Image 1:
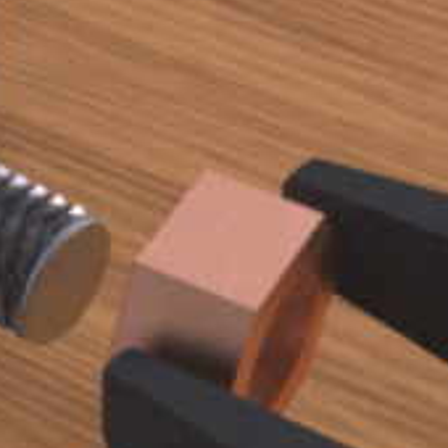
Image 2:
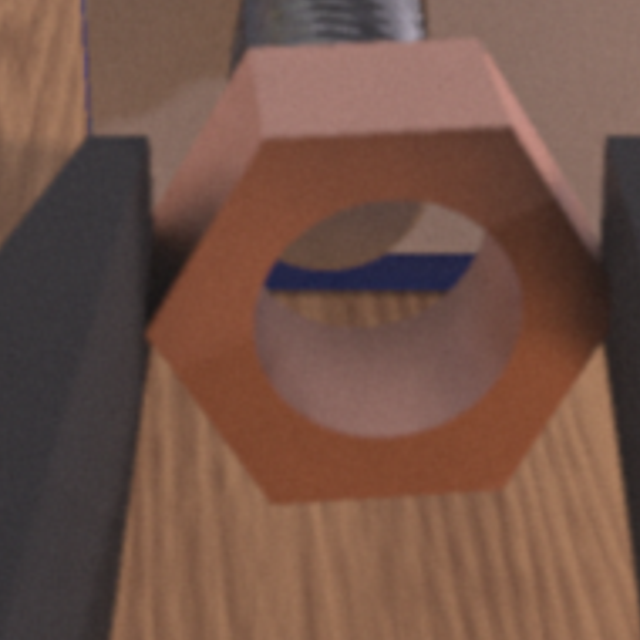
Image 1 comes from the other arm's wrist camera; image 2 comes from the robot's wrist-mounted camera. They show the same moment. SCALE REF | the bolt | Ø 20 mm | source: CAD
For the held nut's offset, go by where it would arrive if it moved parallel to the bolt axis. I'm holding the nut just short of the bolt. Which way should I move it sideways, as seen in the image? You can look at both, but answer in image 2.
Left.
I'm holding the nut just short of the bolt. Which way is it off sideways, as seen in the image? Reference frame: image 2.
Right.
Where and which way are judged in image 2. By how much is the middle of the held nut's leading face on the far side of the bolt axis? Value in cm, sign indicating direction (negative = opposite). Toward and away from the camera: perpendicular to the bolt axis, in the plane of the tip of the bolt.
-0.29
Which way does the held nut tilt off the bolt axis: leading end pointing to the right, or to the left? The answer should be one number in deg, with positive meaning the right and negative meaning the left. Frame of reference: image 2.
-7
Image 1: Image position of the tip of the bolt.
[70, 284]
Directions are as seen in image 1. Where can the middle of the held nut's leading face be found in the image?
[167, 298]
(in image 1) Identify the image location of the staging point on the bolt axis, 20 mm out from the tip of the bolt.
[192, 351]
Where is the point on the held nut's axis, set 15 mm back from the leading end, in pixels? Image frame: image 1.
[269, 340]
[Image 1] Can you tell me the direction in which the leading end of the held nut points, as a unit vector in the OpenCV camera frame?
[-0.87, -0.38, 0.32]
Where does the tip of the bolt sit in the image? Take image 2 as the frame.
[325, 177]
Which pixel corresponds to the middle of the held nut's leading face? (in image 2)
[364, 219]
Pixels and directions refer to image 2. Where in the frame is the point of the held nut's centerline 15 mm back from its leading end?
[385, 307]
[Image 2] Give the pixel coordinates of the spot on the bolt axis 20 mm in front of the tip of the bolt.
[320, 287]
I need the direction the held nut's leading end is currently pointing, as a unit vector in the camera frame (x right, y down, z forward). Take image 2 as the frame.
[-0.12, -0.38, 0.92]
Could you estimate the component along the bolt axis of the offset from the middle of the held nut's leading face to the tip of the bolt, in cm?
1.34 cm
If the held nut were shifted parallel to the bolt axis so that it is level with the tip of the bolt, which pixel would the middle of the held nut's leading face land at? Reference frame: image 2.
[364, 149]
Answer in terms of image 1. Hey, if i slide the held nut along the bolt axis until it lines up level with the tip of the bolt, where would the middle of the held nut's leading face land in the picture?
[85, 254]
